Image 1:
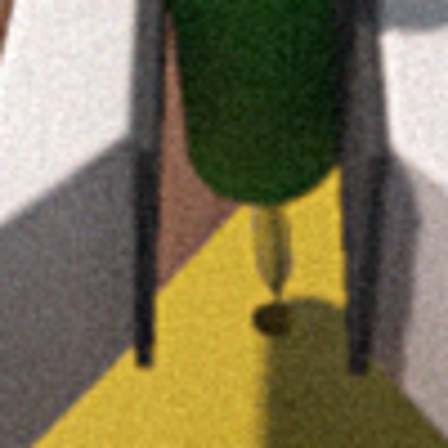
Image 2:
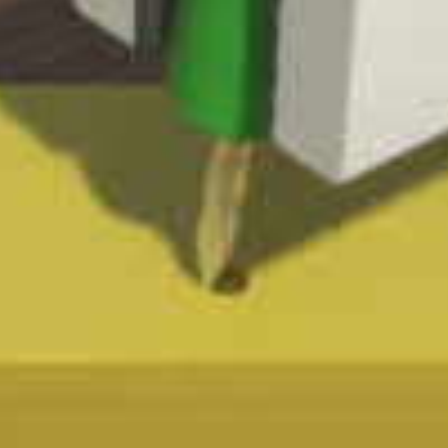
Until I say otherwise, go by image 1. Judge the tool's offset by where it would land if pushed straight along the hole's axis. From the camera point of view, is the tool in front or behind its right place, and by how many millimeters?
Behind, 1.8 mm
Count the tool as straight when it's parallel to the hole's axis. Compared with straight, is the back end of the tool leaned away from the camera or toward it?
Toward the camera
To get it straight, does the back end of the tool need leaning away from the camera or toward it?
Away from the camera
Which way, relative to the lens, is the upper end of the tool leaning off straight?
Toward the lens
